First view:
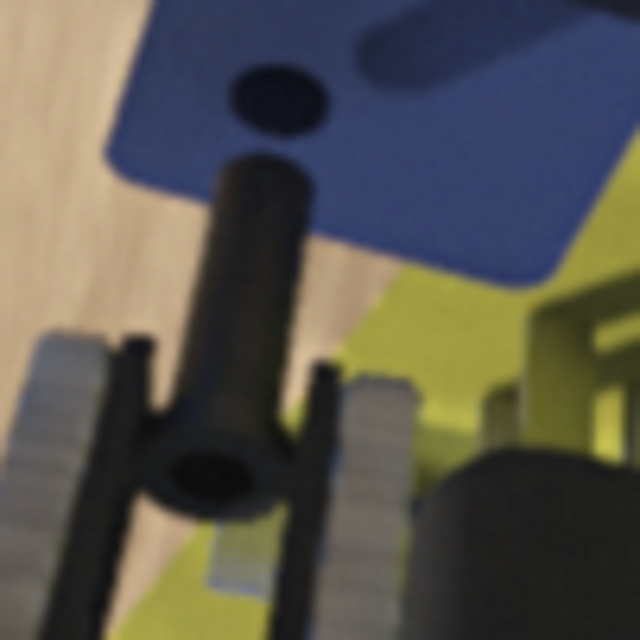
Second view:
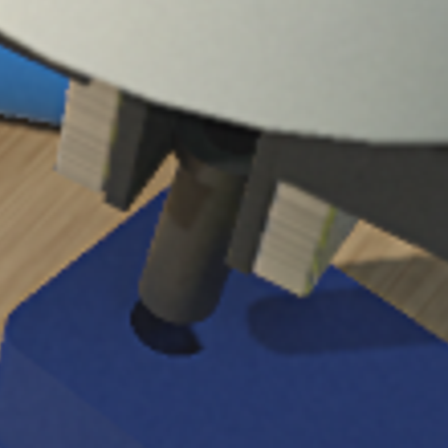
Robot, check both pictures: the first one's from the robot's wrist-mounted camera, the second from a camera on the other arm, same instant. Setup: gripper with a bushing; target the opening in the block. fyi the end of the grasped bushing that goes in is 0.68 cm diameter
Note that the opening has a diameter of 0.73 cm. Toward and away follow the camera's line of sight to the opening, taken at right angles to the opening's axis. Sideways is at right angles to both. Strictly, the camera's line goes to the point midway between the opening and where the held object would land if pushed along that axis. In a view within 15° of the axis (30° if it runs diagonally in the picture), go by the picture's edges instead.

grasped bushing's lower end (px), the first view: (265, 187)
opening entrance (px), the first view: (280, 101)
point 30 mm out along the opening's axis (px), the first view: (191, 516)
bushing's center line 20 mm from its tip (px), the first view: (213, 466)
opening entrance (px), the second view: (172, 323)
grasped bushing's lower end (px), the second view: (178, 292)
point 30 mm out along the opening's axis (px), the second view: (245, 88)
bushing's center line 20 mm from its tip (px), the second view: (232, 137)
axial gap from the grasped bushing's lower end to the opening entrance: 6.1 mm
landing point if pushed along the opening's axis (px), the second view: (165, 336)
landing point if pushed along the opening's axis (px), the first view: (280, 118)

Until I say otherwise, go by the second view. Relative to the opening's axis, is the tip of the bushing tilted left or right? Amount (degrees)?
left, 1°

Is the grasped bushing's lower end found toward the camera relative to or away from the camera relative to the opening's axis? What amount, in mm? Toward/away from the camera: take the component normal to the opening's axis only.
toward, 1.6 mm

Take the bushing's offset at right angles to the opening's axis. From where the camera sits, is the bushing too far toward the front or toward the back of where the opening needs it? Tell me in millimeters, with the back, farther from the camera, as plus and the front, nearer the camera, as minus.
-1.6 mm

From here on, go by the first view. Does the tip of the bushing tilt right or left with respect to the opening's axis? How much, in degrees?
left, 1°

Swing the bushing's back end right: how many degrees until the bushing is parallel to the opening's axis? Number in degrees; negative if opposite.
-1
